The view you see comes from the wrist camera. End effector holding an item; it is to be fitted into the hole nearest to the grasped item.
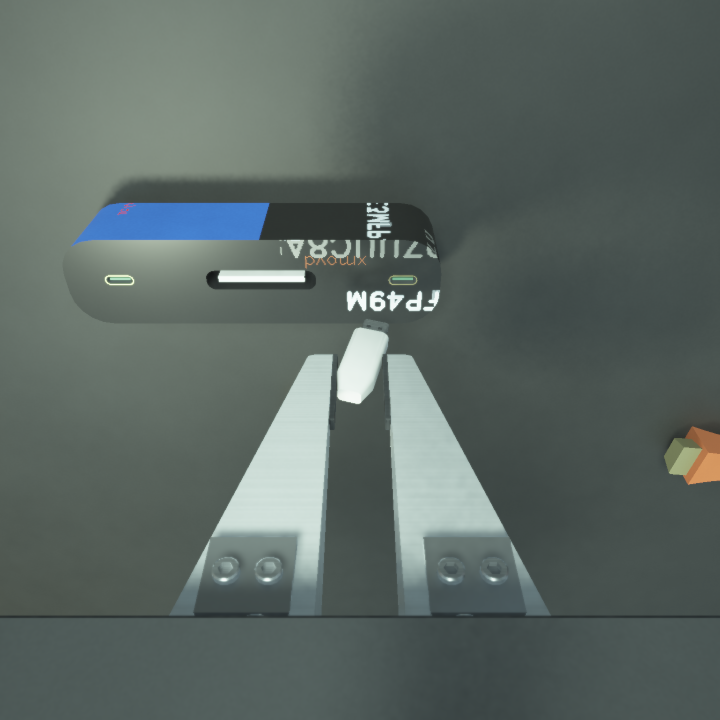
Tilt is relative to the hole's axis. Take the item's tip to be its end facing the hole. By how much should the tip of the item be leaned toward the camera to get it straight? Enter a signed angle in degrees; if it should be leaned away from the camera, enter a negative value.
-7°

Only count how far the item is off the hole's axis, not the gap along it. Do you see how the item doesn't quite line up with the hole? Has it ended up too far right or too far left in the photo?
It's ended up too far left.

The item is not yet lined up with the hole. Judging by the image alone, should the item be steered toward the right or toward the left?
Toward the right

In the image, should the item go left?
No

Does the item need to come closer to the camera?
Yes.

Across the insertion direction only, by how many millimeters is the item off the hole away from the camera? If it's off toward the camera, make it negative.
+8.0 mm

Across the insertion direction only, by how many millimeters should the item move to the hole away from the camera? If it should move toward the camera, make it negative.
-8.0 mm

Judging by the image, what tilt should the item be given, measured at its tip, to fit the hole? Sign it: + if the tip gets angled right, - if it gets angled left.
-16°

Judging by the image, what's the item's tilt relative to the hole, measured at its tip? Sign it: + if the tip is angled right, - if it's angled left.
16°
